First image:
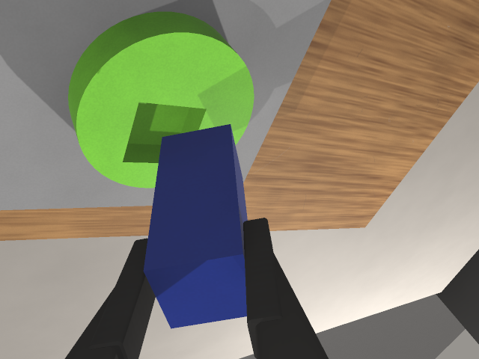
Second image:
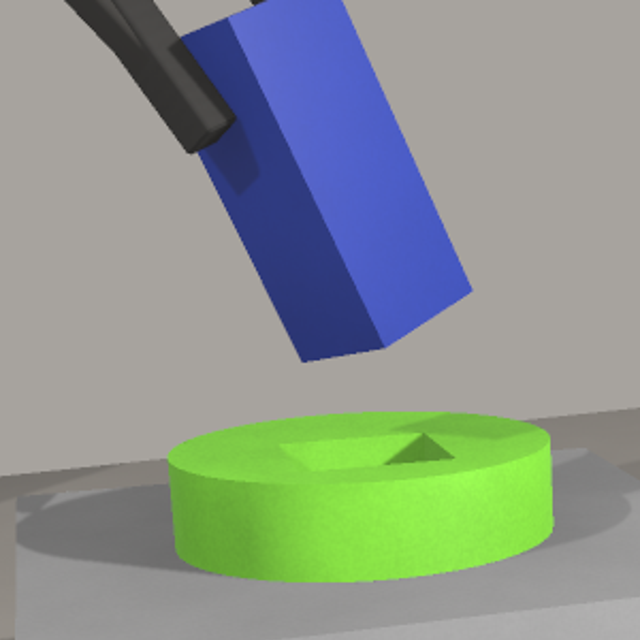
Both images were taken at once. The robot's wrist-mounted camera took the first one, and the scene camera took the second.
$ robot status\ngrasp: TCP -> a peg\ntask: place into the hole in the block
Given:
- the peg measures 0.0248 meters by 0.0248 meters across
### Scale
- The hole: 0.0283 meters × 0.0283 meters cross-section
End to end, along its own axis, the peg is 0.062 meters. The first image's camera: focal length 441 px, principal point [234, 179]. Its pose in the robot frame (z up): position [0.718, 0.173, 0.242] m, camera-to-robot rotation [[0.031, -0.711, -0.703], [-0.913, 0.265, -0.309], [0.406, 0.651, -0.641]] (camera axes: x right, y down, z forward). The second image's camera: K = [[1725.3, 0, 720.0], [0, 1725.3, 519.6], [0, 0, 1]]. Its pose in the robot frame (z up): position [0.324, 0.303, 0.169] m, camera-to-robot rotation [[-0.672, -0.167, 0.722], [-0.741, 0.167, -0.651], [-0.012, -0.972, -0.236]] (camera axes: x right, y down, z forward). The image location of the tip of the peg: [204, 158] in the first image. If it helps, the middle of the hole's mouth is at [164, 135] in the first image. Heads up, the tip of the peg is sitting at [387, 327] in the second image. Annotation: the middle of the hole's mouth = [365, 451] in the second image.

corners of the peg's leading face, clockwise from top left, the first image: [162, 137], [230, 123], [242, 178], [180, 190]
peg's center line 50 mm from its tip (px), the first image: [204, 260]
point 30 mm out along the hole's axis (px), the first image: [190, 184]
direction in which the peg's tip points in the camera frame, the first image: [-0.06, -0.61, 0.79]
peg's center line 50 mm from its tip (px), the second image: [268, 75]
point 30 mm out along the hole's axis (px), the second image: [355, 291]
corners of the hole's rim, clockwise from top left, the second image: [278, 444], [423, 432], [456, 458], [299, 472]
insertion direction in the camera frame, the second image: [0.01, 0.97, 0.24]
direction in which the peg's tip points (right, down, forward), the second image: [0.36, 0.86, 0.36]
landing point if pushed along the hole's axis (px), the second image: [394, 442]
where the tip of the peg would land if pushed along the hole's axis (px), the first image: [183, 124]
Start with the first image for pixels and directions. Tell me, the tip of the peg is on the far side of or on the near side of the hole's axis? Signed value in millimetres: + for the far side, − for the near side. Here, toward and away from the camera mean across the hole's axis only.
-0.4
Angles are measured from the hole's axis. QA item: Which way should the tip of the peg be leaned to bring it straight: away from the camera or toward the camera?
The tip should be leaned 14° toward the camera.
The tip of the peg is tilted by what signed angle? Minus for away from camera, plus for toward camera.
-14°
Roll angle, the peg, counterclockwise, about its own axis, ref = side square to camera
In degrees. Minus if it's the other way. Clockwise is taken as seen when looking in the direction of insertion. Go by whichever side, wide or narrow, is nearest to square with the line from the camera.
13
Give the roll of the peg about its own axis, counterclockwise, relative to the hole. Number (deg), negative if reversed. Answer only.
31
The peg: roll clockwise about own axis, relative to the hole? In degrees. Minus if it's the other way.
-31
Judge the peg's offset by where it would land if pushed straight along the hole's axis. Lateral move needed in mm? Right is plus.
-9.1 mm
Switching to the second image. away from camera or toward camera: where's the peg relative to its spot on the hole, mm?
away from camera, 7.2 mm
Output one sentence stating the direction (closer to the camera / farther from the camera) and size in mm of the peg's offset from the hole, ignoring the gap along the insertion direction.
The peg is 7.2 mm farther from the camera.
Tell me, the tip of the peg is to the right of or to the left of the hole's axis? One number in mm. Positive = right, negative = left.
5.6
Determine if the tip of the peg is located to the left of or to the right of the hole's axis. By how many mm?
right, 5.6 mm
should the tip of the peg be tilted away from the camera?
no
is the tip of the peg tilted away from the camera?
yes
